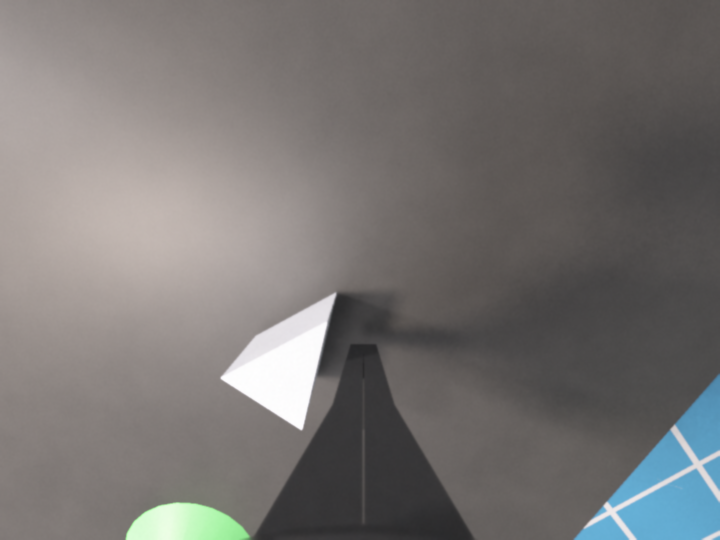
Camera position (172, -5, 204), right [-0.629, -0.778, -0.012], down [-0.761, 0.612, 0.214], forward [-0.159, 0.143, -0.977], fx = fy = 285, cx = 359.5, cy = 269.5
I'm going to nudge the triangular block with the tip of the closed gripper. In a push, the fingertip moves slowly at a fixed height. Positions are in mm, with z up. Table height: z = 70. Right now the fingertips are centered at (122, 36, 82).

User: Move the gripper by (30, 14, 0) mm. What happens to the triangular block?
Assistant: It slides, and turns counterclockwise by about 50° (seen from above).

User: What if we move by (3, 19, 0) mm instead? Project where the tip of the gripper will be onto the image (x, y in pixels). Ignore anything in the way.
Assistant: (329, 366)
